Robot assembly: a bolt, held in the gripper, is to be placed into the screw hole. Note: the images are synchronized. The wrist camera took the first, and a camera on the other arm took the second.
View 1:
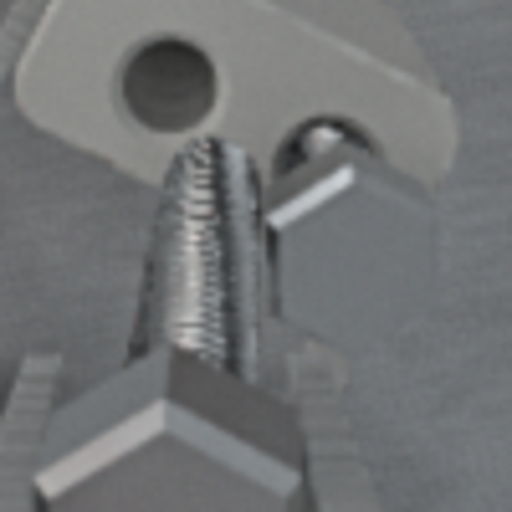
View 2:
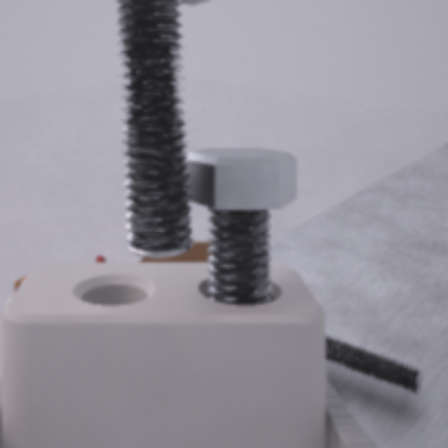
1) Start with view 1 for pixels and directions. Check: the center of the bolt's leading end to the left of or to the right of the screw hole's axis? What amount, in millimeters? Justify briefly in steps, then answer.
Tip at (211, 182), screw hole at (170, 90)
Gap along the axis ≈ 12.1 mm
Pushed straight in, it lands at (211, 154)
Its miss has a component of 42.8 px to the right
Scale that way ≈ 5.8 px/mm
Offset = 42.8 / 5.8 = 7.4 mm
Answer: 7.4 mm right
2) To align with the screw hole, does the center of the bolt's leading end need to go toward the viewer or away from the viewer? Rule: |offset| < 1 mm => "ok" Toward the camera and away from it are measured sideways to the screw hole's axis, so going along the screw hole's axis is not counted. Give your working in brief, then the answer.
View 1: tip at (211, 182), screw hole at (170, 90)
View 2: tip at (160, 247), screw hole at (114, 288)
Let g be the gap along the axis, d the offset away from view 1's camera, and s the offset to the right in view 1
s ≈ 7.4 mm
In view 1 it looks 13.7 mm out along the axis: 0.32 g + 0.95 d - 0.05 s = 13.7
In view 2 it looks 8.8 mm out along the axis: 0.94 g - 0.32 d + 0.12 s = 8.8
Solving: g = 12.1 mm, d = 10.7 mm
Answer: toward
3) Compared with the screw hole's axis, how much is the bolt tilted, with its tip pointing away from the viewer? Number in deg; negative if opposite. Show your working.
Tip at (211, 182)
50 mm back along its center line: (193, 351)
If it were straight, that would be at (215, 352)
The difference has a component of 0.7 px toward the viewer
At about 8.27 px/mm, that's 0.7 / 8.27 = 0.1 mm
Its tail end leans asin(0.1 / 50) = 0° that way
Answer: 0
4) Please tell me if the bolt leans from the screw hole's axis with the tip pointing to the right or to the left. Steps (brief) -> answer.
Tip at (211, 182)
50 mm back along its center line: (193, 351)
If it were straight, that would be at (215, 352)
The difference has a component of 21.9 px to the left
At about 8.28 px/mm, that's 21.9 / 8.28 = 2.6 mm
Its tail end leans asin(2.6 / 50) = 3° that way, so its tip points to the right
Answer: right
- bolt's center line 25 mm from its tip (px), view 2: (155, 142)
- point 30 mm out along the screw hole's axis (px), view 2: (115, 168)
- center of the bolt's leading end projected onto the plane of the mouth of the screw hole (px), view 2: (160, 298)
